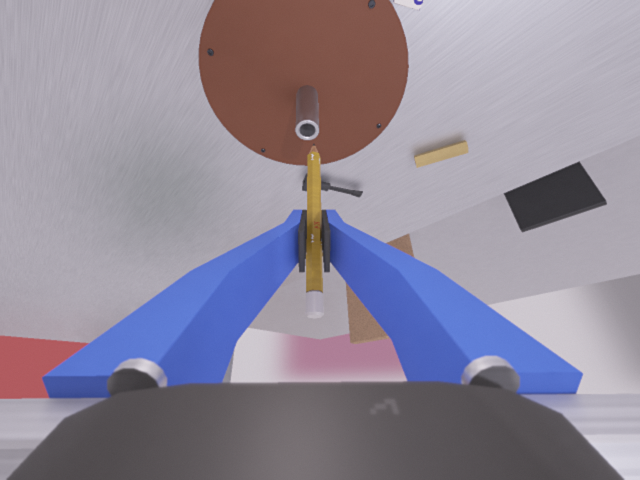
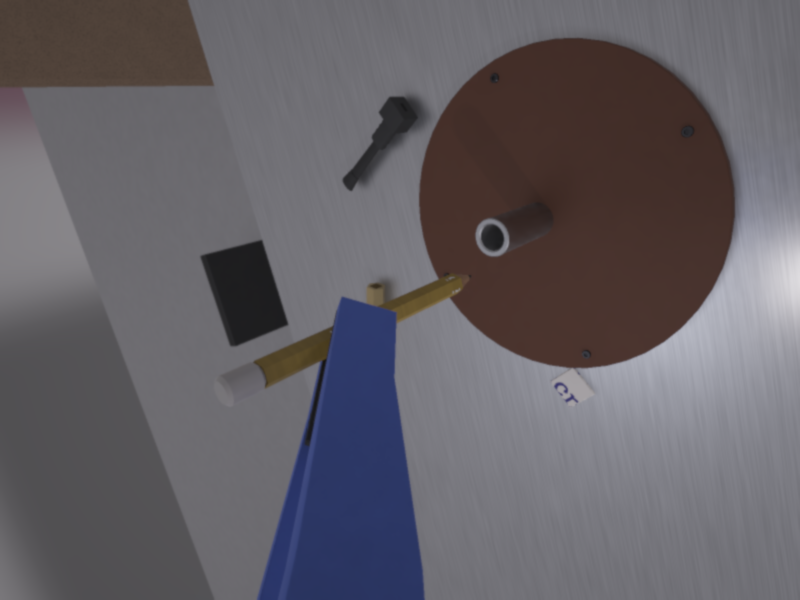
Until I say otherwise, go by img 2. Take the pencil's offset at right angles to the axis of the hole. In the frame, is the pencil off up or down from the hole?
down
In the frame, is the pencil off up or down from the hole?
down
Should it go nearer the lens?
No
